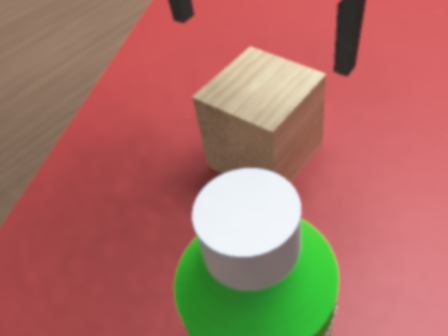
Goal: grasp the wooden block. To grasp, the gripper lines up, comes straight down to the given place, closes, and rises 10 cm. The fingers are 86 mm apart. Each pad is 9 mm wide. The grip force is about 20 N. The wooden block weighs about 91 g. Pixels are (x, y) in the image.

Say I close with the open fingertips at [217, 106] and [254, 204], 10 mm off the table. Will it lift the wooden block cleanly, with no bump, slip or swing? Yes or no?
No
